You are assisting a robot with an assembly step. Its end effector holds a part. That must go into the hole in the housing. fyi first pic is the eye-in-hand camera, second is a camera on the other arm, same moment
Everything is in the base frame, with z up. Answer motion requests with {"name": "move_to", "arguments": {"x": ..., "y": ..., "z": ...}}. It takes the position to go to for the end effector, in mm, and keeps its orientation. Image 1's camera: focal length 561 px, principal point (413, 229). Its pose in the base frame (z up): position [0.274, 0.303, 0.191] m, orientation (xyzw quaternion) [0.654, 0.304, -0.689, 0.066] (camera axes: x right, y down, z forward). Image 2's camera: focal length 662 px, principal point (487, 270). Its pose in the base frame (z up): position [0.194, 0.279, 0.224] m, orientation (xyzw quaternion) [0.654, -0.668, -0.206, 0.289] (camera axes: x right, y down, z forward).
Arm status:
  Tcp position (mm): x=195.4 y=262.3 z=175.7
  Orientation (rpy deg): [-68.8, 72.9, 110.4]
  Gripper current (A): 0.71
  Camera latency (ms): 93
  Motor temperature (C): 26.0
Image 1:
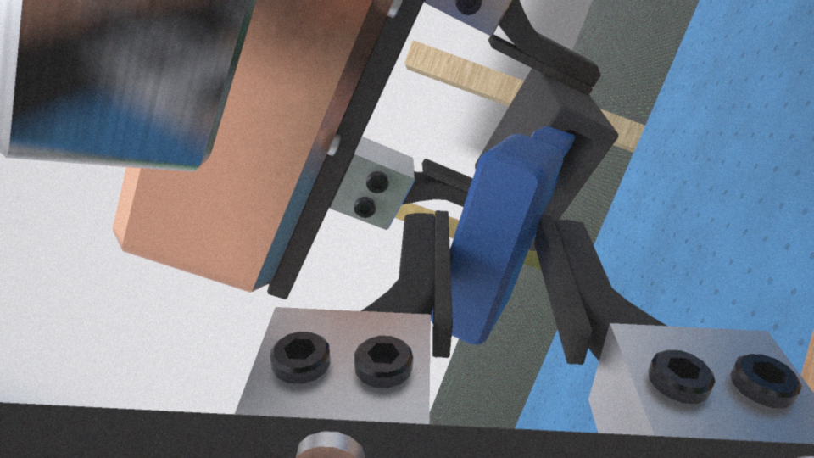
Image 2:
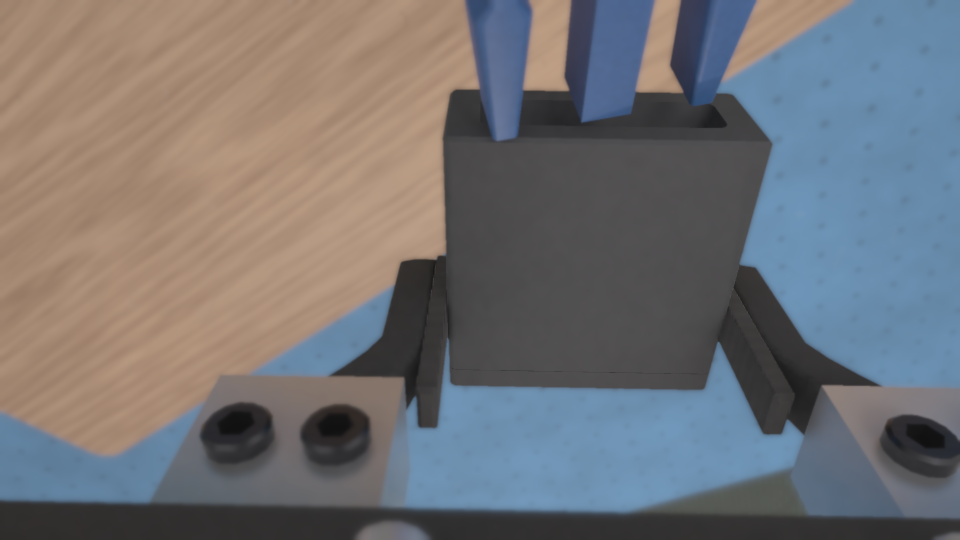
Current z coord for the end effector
175.7 mm
